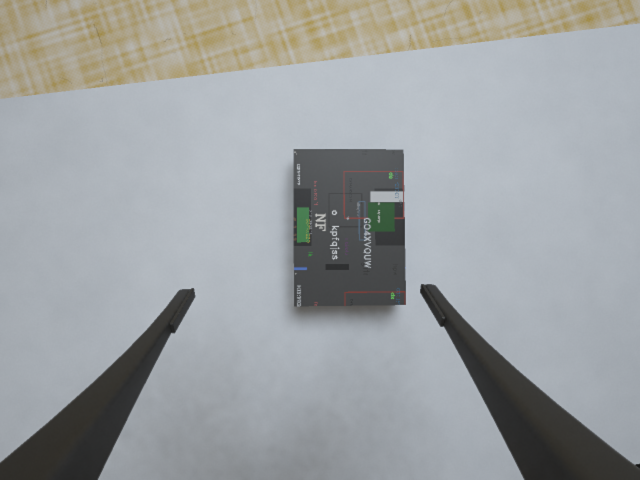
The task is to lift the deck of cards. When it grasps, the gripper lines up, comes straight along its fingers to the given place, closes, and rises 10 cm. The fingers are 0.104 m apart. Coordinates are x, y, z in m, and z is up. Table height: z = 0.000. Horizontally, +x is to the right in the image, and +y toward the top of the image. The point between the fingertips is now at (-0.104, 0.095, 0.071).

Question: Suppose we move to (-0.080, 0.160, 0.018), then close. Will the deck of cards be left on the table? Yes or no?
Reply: No

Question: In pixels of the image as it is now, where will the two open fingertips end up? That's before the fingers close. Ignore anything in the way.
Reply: (264, 178) and (428, 177)
